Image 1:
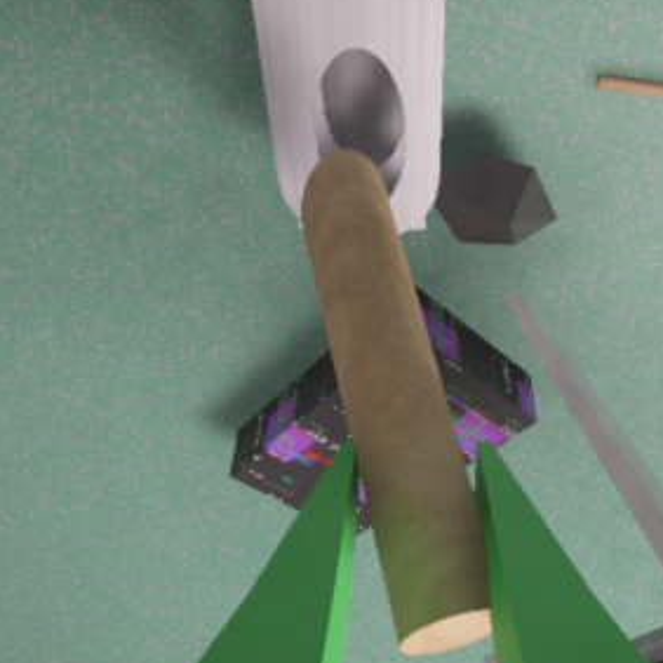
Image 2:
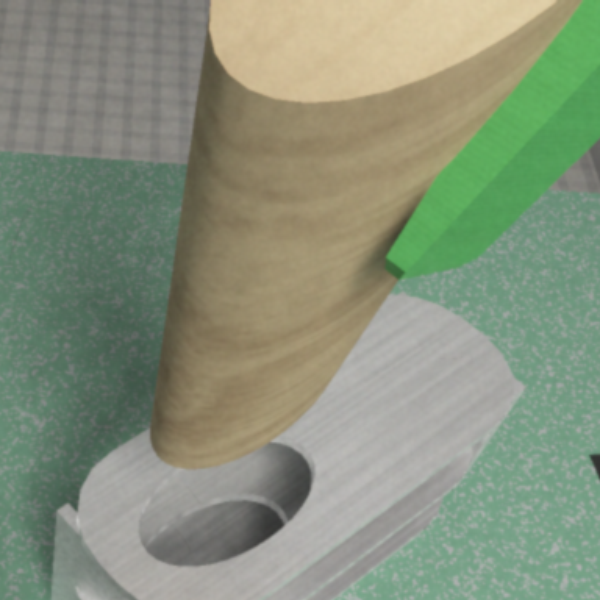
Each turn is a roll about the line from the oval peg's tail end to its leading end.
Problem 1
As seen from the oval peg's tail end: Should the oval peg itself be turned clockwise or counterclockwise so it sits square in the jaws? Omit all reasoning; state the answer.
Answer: Counterclockwise
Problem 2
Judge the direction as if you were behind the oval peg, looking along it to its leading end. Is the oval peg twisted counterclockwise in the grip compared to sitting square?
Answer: No
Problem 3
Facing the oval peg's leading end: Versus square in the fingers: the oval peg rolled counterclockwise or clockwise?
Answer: Counterclockwise
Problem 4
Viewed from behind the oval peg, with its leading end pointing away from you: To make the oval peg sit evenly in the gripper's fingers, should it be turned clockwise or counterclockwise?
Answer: Counterclockwise
